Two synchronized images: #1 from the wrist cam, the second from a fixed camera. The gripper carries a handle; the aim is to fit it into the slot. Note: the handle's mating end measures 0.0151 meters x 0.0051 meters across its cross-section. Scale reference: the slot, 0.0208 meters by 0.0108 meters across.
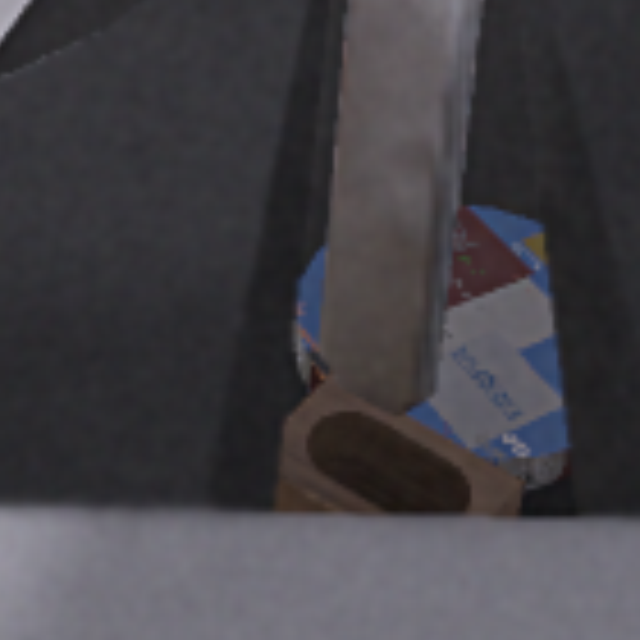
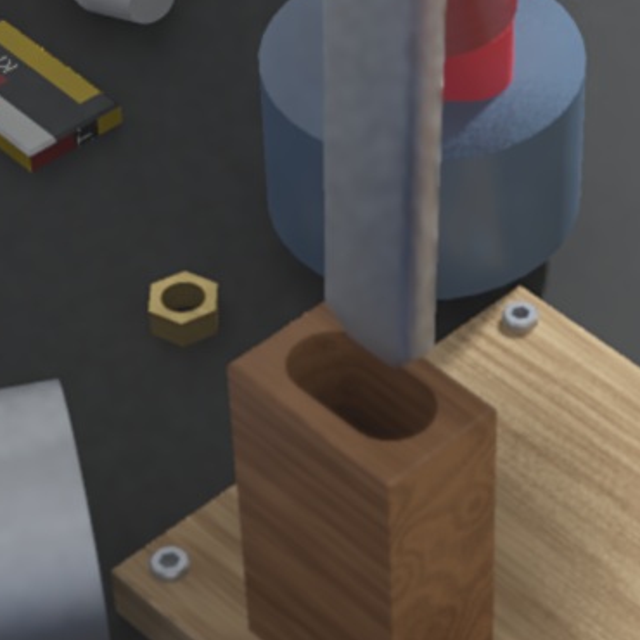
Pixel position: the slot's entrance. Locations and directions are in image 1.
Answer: (388, 467)
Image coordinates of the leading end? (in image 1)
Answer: (373, 394)
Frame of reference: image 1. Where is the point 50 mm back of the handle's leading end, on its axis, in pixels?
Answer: (412, 16)
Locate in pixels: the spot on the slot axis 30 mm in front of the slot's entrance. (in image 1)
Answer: (420, 261)
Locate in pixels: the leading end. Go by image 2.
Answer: (378, 344)
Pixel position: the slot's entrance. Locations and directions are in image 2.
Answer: (361, 385)
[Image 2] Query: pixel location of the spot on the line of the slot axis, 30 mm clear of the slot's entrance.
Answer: (354, 192)
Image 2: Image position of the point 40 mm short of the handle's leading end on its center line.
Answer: (382, 77)
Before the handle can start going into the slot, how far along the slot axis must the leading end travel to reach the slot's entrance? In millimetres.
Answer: 9.1 mm
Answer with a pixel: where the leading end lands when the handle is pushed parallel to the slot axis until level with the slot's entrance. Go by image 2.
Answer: (380, 399)
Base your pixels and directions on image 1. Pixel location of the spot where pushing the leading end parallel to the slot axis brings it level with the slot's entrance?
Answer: (364, 453)
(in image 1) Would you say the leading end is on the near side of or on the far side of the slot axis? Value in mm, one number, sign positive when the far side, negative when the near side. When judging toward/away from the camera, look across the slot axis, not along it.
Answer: 1.4
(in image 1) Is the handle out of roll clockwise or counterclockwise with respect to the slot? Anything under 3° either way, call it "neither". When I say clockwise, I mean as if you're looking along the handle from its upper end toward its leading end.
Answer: neither
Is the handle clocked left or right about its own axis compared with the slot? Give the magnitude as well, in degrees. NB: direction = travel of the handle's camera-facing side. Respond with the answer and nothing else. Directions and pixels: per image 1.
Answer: Right, 1°
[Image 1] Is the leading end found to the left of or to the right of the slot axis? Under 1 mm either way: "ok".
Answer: Left
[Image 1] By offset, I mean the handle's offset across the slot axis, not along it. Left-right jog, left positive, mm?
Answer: -2.9 mm
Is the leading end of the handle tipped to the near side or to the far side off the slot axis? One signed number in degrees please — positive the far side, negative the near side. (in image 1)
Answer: -1
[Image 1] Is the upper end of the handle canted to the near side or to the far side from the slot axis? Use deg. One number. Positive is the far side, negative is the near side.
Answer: 1
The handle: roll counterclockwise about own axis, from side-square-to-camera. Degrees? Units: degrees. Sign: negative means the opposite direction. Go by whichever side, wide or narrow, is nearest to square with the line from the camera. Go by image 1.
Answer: -27
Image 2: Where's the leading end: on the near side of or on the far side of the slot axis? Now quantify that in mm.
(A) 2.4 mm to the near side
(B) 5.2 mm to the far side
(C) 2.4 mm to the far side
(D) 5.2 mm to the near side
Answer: A
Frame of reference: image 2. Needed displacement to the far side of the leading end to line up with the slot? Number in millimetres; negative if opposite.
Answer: 2.4
